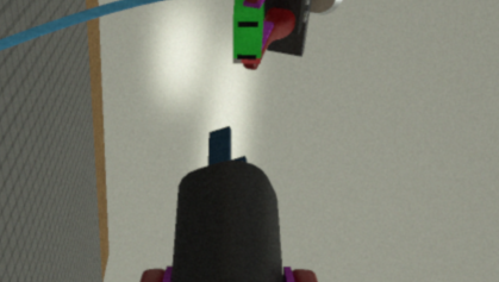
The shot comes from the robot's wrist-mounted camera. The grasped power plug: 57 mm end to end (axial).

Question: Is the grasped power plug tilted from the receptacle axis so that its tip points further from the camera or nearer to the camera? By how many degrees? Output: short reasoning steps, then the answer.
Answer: If it were straight, the grasped power plug would be seen about 44° from end-on
It's seen about 44° from end-on
Its tail end leans 44 - 44 = 0°
So: 0°

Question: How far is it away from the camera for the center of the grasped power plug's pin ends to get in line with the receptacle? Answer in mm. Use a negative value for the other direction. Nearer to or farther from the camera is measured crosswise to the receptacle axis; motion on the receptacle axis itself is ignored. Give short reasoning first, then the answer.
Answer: Tip at (228, 144), receptacle at (247, 41)
Gap along the axis ≈ 51.7 mm
Pushed straight in, it lands at (234, 40)
Its miss has a component of 0.7 px nearer to the camera
Scale that way ≈ 2.57 px/mm
Offset = 0.7 / 2.57 = 0.3 mm
So: 0.3

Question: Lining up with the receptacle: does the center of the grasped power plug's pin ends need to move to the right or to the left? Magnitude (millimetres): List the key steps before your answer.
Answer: Tip at (228, 144), receptacle at (247, 41)
Gap along the axis ≈ 51.7 mm
Pushed straight in, it lands at (234, 40)
Its miss has a component of 12.6 px to the left
Scale that way ≈ 2.84 px/mm
Offset = 12.6 / 2.84 = 4.4 mm
So: 4.4 mm right

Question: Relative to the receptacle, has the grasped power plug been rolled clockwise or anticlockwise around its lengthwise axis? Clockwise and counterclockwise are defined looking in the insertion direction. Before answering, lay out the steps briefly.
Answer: Across its tip, its midline runs from (218, 147) to (238, 141)
Matched to the receptacle, that would run from (217, 145) to (239, 144)
So it's rolled about 22° anticlockwise
So: anticlockwise

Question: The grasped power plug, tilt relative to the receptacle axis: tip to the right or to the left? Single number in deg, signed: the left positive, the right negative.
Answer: 2

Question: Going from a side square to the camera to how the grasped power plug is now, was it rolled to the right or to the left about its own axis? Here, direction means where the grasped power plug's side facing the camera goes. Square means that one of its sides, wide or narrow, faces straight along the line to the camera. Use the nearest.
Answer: left
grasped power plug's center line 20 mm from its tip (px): (228, 197)
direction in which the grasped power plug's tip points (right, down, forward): [0.03, -0.83, 0.56]
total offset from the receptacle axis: 4.5 mm
